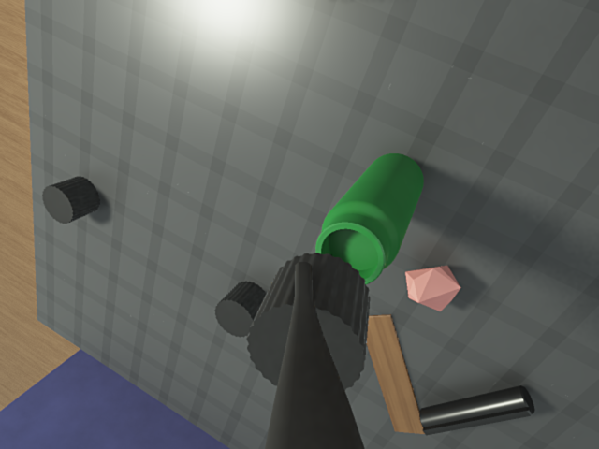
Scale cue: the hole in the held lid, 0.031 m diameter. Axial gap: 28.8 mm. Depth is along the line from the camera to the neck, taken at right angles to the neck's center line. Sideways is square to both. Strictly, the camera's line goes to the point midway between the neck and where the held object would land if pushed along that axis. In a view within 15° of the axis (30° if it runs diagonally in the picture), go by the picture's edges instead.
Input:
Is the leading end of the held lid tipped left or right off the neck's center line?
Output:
Left
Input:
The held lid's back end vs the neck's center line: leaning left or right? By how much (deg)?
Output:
Right, 10°
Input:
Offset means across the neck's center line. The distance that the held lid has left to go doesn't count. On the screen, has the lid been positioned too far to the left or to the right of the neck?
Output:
It has been positioned too far to the left.
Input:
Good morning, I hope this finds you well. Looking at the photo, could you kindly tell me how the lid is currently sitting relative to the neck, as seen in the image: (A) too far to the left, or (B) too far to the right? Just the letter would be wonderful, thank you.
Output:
A
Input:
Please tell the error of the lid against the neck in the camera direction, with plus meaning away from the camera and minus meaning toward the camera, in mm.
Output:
+2.6 mm
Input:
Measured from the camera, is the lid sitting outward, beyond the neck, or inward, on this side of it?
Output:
Outward
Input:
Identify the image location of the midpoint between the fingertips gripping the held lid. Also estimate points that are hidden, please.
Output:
[299, 312]
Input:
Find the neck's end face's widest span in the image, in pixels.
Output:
70 px
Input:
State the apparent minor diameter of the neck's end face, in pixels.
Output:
58 px
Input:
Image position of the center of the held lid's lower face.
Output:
[320, 295]
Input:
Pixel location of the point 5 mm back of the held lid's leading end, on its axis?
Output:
[317, 304]
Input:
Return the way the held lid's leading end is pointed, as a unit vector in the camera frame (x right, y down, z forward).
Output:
[0.21, -0.42, 0.88]
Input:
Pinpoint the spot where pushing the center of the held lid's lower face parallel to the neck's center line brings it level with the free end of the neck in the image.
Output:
[343, 258]
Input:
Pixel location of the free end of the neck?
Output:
[348, 255]
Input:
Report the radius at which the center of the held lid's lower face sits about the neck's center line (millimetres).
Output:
2.9 mm
